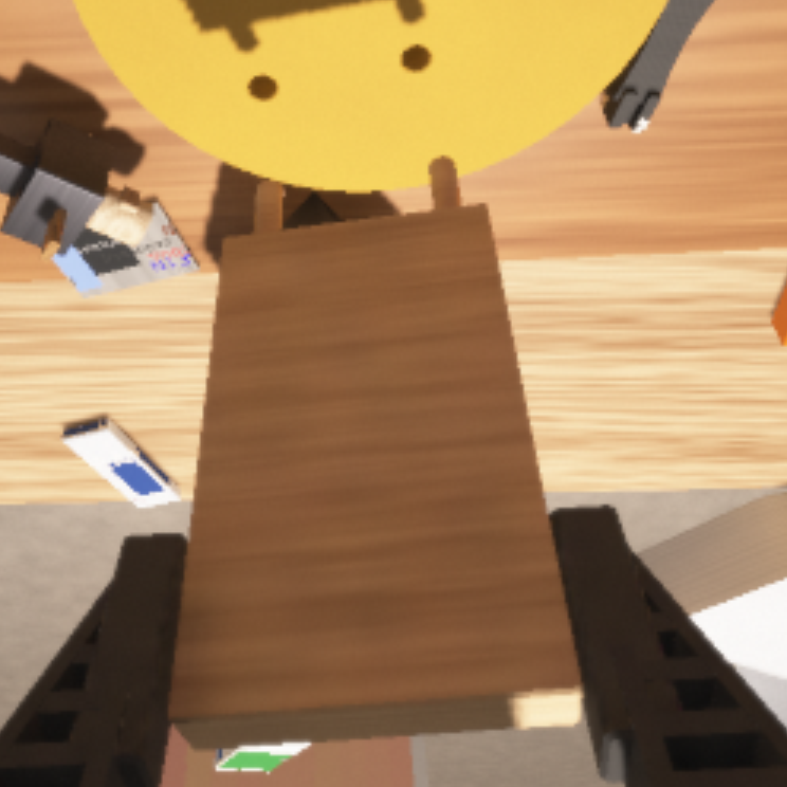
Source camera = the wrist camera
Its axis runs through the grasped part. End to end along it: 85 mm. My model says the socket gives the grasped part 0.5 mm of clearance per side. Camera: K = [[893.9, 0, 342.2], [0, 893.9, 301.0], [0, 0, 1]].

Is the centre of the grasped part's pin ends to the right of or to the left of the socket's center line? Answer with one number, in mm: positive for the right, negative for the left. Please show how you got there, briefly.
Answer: Leading end at (355, 176), socket at (338, 73)
Gap along the axis ≈ 26.0 mm
Pushed straight in, it lands at (347, 80)
Its miss has a component of 8.0 px to the right
Scale that way ≈ 5.55 px/mm
Offset = 8.0 / 5.55 = 1.4 mm
Answer: 1.4
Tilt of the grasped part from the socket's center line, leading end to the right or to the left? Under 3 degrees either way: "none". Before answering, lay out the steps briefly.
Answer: Leading end at (355, 176)
50 mm back along its center line: (364, 429)
If it were straight, that would be at (376, 442)
The difference has a component of 11.1 px to the left
At about 8.03 px/mm, that's 11.1 / 8.03 = 1.4 mm
Its rear end leans asin(1.4 / 50) = 2° that way, so its leading end points to the right
Answer: none
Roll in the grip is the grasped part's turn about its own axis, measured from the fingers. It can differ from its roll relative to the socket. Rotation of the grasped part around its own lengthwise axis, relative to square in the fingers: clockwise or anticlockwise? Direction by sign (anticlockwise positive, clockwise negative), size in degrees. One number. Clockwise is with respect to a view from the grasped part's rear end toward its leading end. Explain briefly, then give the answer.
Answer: Across its leading end, its midline runs from (257, 190) to (454, 163)
Square in the fingers, that would run from (256, 185) to (454, 168)
So it's rolled about 4° anticlockwise
Answer: 4
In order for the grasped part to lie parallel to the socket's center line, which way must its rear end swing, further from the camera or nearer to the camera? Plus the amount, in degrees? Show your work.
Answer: Leading end at (355, 176)
50 mm back along its center line: (364, 429)
If it were straight, that would be at (376, 442)
The difference has a component of 13.5 px nearer to the camera
At about 4.28 px/mm, that's 13.5 / 4.28 = 3.2 mm
Its rear end leans asin(3.2 / 50) = 4° that way, so its leading end points further from the camera
Answer: Further, 4 degrees
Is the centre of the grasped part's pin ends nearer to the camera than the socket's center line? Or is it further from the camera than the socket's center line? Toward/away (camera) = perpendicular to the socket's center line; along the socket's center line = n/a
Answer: Further
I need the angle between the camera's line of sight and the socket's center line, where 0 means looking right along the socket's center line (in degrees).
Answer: 35 degrees
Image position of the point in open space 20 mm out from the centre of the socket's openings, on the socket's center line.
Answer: (343, 145)
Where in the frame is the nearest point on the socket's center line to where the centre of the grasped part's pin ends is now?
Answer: (345, 170)
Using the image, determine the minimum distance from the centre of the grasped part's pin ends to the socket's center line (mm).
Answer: 2.2 mm
